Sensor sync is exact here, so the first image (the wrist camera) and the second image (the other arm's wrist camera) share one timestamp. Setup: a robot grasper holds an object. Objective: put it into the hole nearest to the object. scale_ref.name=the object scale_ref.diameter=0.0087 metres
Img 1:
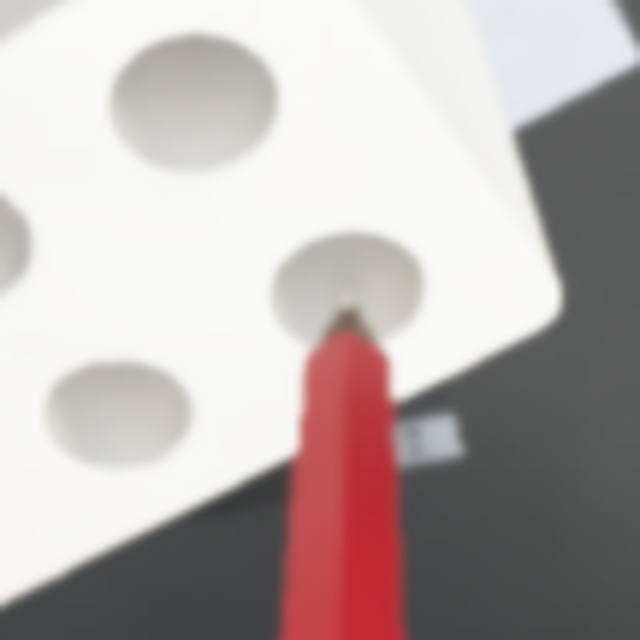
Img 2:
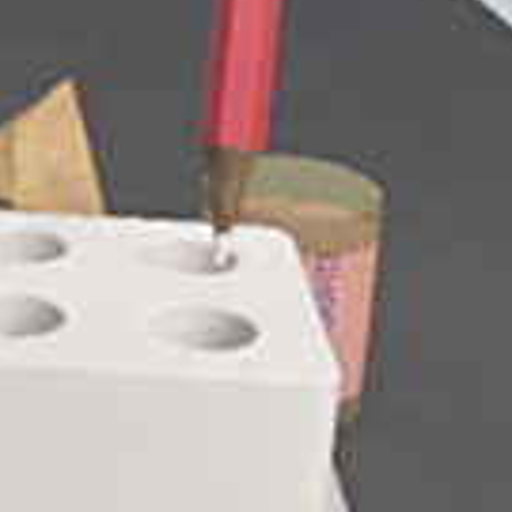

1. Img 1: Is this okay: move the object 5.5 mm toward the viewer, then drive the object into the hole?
Not yet. That move goes the wrong way. Tilt the object's rear end 4 degrees to the right and 19 degrees away from the viewer, pivoting on its leading end. Move the object 5.5 mm away from the viewer. Then guide it straight in.
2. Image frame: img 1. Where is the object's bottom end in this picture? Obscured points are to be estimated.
(348, 302)
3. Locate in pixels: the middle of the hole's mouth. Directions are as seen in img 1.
(346, 295)
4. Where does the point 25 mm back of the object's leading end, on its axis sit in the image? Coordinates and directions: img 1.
(347, 420)
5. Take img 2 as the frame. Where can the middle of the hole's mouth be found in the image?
(201, 326)
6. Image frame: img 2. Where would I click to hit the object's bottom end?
(219, 264)
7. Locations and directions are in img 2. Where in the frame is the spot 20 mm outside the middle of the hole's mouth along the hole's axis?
(212, 191)
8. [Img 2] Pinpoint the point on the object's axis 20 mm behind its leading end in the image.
(233, 125)
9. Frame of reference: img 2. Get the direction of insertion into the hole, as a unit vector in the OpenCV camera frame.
[-0.03, 0.96, 0.26]
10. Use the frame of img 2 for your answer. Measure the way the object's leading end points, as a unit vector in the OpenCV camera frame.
[-0.12, 0.99, -0.07]
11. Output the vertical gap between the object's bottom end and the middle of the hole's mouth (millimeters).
7.4
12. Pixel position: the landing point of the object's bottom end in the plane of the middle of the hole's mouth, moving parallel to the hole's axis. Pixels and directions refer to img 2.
(214, 312)
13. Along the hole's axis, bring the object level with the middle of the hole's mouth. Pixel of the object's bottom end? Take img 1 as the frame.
(339, 251)
